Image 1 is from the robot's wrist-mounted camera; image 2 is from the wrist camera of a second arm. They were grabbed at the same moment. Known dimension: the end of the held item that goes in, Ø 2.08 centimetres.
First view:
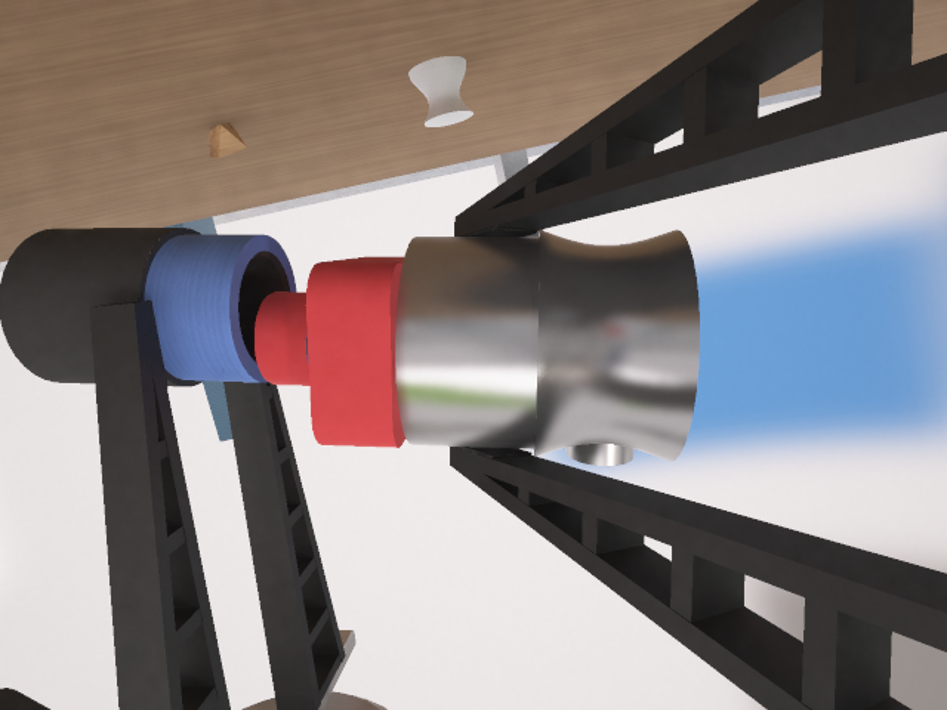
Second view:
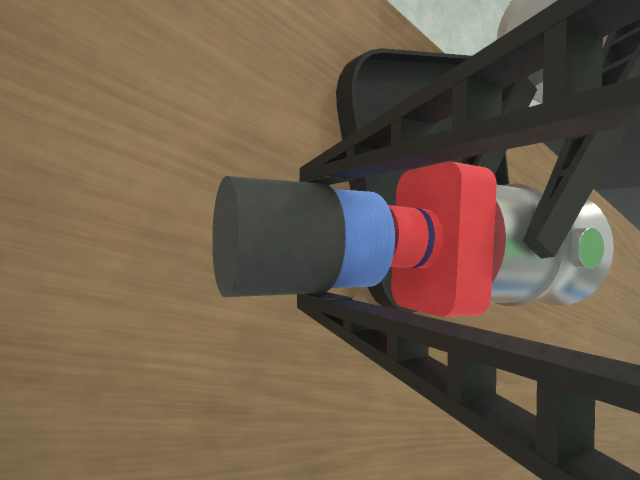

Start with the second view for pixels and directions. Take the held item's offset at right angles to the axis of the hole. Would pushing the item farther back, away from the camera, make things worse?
No

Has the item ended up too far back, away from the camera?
No

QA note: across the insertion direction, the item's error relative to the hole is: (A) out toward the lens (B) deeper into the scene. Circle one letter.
A

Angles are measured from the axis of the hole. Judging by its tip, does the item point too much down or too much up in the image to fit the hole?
up

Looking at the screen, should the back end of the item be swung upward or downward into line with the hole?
upward

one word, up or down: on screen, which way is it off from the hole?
up

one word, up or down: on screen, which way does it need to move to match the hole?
down

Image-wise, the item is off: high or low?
High
